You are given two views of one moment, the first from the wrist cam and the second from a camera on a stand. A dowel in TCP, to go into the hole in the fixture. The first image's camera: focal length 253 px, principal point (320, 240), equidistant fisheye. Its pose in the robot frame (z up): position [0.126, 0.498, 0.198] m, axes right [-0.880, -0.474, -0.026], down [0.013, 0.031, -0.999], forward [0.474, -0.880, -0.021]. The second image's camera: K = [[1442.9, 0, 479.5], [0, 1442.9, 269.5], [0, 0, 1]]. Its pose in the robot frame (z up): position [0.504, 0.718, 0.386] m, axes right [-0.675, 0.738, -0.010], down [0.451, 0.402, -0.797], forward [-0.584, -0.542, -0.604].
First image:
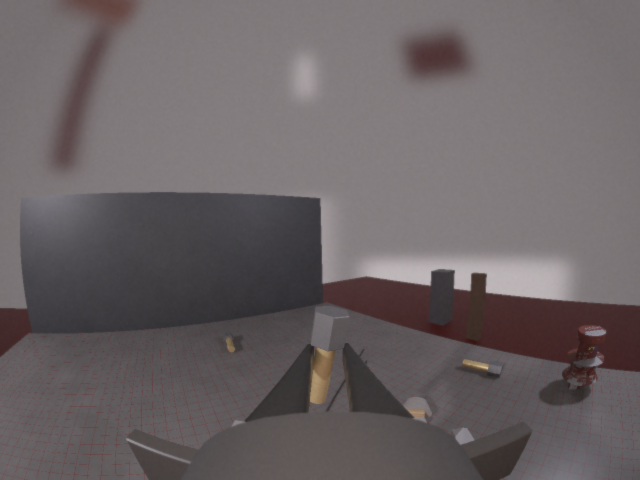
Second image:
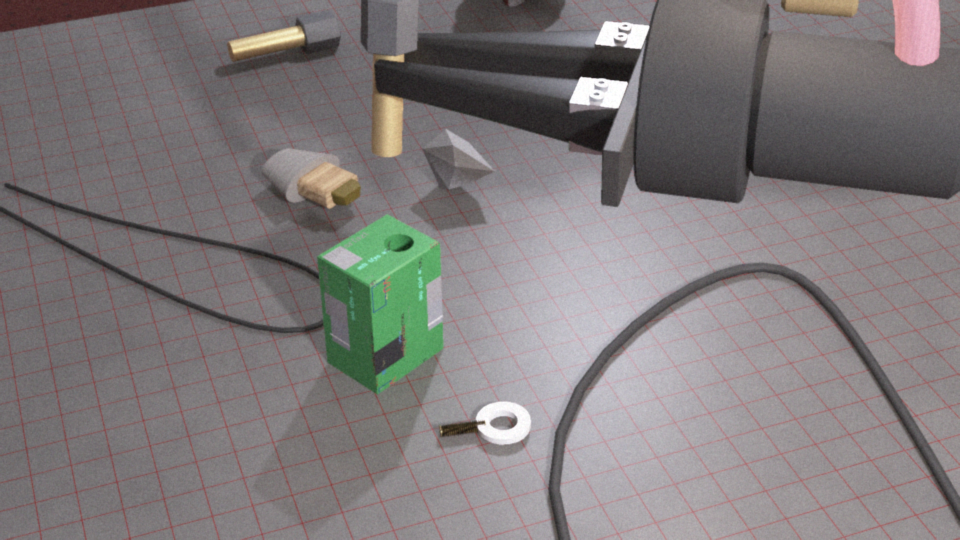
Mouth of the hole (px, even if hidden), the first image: (318, 444)
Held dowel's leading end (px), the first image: (316, 398)
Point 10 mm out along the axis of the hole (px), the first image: (317, 435)
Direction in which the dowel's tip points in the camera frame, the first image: [-0.14, 0.99, 0.04]
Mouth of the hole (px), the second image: (398, 242)
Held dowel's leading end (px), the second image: (386, 150)
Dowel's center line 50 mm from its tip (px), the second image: (389, 21)
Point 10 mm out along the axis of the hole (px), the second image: (397, 222)
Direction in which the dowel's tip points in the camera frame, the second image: [-0.05, 0.88, 0.47]
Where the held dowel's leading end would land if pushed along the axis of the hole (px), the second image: (391, 241)
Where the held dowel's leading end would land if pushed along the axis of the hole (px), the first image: (318, 441)
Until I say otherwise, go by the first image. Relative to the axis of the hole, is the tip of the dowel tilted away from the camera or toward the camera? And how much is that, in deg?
Away, 1 degree
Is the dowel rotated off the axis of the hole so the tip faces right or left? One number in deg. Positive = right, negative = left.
-10
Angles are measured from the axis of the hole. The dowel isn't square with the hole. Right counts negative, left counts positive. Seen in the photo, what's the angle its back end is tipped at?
-10°
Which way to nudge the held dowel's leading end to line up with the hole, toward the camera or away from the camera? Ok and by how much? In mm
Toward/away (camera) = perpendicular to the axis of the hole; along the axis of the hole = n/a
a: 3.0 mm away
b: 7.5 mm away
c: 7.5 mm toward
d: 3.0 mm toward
d
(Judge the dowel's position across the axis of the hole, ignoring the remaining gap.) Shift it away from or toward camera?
Toward
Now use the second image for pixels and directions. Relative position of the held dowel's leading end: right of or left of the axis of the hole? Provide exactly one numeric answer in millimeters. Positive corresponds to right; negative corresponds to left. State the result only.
-2.7
